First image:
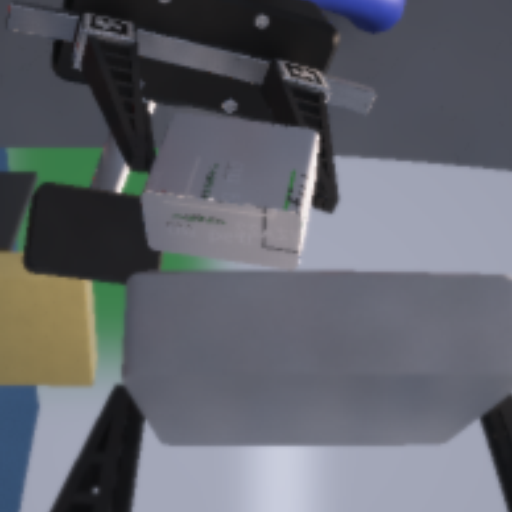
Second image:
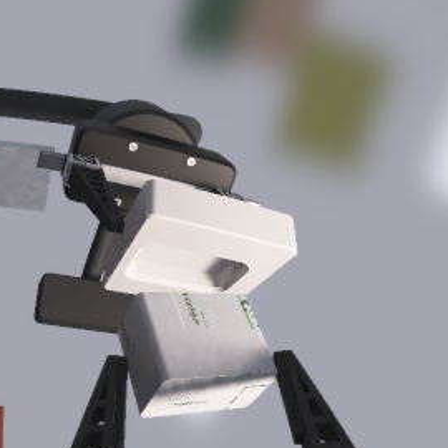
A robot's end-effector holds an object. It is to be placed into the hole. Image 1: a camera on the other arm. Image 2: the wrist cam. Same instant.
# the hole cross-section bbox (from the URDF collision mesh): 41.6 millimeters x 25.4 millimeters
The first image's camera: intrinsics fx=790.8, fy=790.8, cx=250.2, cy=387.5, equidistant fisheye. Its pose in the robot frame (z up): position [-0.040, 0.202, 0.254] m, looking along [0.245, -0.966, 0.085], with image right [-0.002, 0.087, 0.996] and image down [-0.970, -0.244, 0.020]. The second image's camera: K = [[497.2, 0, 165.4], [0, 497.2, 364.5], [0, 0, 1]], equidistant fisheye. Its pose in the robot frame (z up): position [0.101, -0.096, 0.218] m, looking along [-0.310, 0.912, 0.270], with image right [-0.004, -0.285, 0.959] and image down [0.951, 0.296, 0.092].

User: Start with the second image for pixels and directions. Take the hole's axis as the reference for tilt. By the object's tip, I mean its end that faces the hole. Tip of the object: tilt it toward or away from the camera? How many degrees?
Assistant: Toward, 10°
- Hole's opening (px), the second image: [186, 271]

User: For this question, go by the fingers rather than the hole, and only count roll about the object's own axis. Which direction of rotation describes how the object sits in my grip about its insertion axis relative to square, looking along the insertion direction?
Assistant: Clockwise

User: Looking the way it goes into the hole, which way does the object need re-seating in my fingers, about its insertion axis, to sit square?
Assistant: Counterclockwise
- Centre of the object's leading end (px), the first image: [221, 232]
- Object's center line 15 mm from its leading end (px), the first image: [233, 186]
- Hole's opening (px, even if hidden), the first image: [298, 329]
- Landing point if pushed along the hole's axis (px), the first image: [219, 373]
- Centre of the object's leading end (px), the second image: [182, 314]
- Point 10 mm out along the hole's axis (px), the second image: [187, 293]

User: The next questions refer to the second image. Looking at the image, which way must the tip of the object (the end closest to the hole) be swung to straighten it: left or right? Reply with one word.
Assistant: right

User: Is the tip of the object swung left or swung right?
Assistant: It's swung left.

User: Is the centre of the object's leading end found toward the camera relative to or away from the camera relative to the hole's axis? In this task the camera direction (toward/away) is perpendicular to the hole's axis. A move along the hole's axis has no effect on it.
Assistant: Toward
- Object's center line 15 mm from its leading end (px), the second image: [196, 355]

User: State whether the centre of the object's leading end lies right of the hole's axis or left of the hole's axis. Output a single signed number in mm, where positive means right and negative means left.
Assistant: -1.7
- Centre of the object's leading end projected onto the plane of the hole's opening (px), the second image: [180, 222]
